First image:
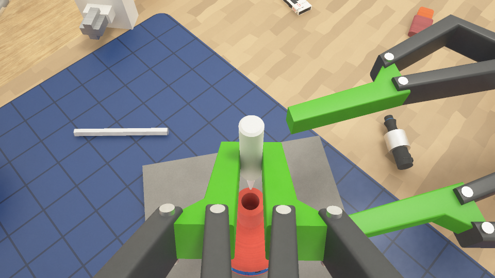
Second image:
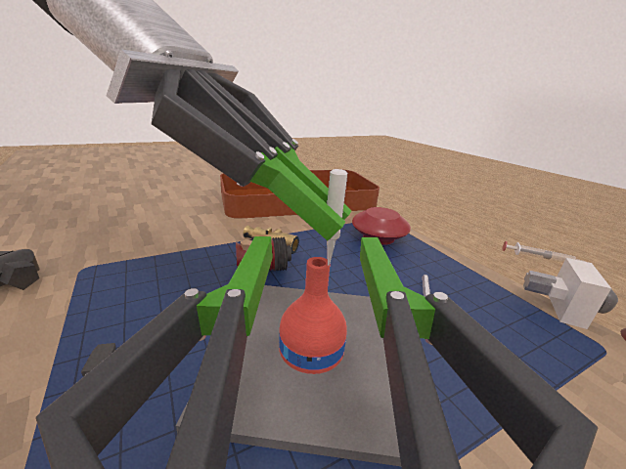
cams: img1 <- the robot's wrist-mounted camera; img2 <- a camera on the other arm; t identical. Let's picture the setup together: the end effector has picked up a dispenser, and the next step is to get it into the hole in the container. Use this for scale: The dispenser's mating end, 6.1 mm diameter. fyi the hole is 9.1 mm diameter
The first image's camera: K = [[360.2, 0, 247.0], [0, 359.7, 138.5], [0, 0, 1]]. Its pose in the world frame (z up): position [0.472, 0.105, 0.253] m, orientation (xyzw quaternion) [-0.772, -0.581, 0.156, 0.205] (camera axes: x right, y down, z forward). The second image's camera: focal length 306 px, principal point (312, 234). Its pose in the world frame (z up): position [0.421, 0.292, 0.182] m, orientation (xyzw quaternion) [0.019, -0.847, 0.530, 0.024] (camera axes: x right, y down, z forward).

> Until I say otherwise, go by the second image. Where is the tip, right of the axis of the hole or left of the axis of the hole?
Right
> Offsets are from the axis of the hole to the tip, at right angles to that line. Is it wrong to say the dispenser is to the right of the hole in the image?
No
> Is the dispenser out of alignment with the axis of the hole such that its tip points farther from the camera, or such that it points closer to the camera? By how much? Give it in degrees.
0 degrees
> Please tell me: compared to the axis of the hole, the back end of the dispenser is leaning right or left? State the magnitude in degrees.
1 degree right
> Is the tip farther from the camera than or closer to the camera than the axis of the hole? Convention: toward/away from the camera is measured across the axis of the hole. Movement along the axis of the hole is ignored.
Closer
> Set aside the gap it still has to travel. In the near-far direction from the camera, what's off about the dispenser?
It's too near the camera.
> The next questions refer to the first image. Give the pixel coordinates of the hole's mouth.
(250, 201)
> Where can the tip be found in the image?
(250, 188)
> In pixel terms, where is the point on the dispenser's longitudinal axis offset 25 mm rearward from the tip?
(250, 167)
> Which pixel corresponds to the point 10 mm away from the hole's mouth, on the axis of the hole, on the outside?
(250, 193)
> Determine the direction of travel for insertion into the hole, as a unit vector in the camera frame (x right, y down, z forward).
[0.00, 0.50, 0.87]
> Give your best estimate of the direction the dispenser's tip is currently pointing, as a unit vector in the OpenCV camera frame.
[0.00, 0.51, 0.86]
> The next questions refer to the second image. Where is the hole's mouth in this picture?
(318, 262)
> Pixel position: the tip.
(328, 264)
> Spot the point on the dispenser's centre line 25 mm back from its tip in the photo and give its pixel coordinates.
(332, 229)
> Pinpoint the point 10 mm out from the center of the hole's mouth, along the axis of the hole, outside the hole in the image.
(319, 249)
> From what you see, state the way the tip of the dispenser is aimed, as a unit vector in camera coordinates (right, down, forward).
[-0.07, 0.90, 0.44]
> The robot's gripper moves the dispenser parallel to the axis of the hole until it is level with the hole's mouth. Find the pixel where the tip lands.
(328, 264)
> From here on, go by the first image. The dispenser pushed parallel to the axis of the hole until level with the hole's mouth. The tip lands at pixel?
(250, 188)
